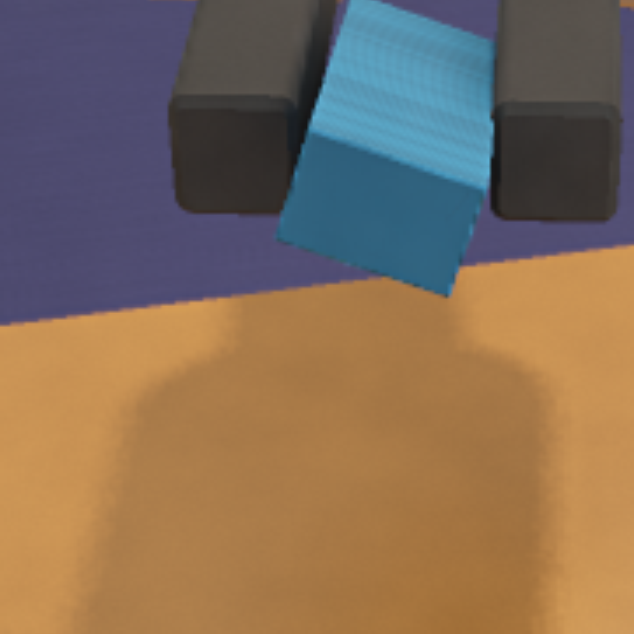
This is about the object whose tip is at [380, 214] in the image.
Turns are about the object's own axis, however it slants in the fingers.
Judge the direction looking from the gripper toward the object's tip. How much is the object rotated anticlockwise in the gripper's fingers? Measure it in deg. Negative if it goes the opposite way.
18.0
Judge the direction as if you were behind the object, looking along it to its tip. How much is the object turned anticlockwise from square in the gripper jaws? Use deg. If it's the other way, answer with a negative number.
18.0
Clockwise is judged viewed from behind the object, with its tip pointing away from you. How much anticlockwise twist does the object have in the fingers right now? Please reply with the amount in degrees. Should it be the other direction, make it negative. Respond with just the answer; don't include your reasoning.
18.0
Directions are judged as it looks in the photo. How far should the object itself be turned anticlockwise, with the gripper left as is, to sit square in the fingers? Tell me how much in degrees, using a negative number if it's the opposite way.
18.0
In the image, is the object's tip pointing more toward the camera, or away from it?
toward
